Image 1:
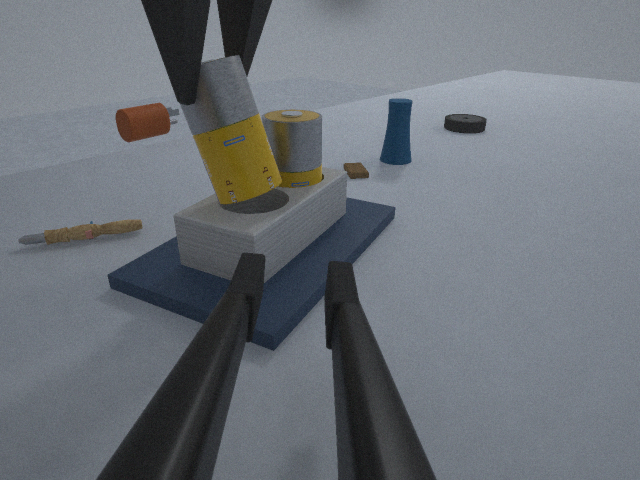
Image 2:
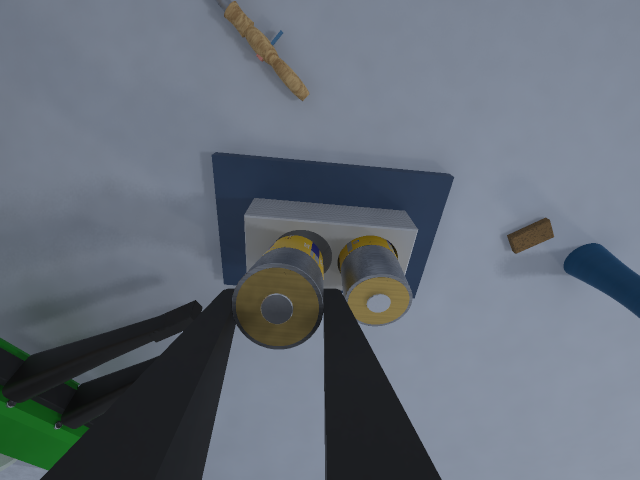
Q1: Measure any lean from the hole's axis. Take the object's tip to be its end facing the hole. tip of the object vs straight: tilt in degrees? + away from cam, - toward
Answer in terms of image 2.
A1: +18°

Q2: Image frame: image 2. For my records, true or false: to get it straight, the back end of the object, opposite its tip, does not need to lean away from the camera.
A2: False

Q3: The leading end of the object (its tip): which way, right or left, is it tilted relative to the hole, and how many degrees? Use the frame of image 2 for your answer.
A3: Right, 3°

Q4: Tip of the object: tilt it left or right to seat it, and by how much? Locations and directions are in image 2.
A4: Left by 3°

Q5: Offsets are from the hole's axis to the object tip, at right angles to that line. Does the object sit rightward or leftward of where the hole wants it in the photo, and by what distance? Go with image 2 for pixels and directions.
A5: Leftward, 3.7 mm

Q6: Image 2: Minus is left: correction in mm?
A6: 3.7 mm

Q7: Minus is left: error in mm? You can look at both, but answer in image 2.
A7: -3.7 mm

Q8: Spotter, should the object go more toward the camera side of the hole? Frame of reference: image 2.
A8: Yes
